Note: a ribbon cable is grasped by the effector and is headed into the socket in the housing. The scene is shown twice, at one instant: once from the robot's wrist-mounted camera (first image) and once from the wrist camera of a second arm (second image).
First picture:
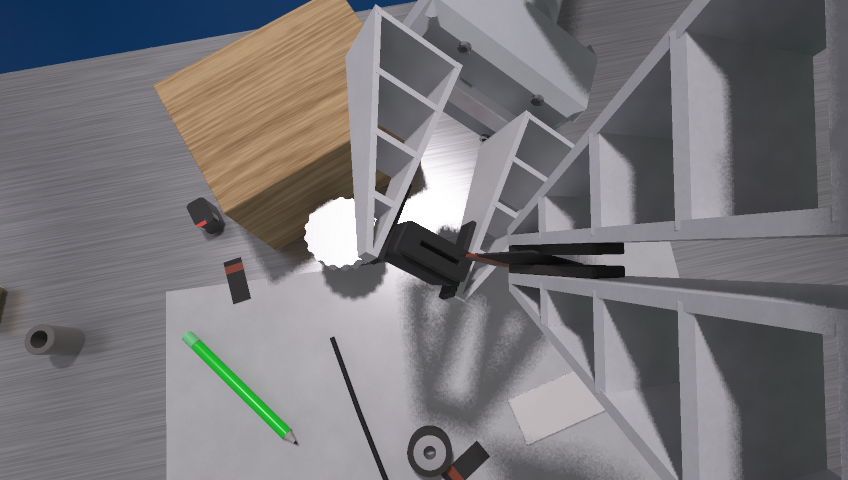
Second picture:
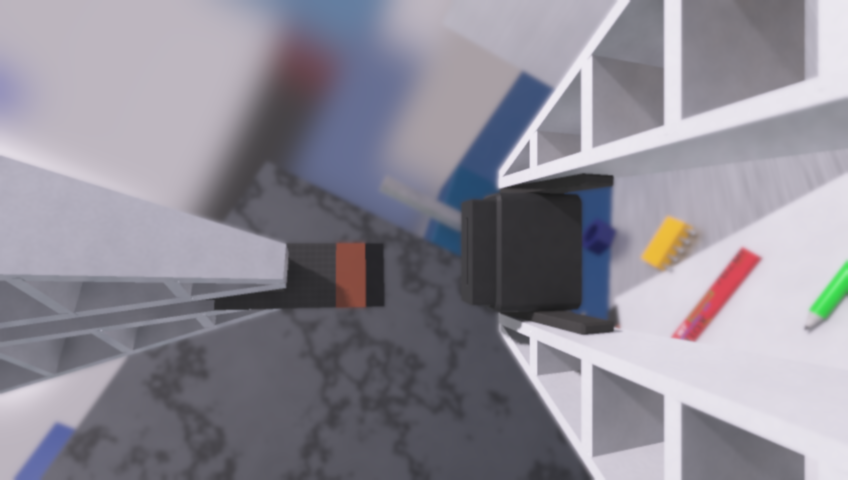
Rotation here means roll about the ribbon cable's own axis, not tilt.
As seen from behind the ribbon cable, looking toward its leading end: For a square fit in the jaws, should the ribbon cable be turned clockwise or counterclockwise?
counterclockwise

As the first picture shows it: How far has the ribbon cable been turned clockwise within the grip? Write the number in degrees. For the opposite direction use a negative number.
14

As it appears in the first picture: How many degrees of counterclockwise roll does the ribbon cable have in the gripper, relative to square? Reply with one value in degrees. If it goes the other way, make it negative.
-14
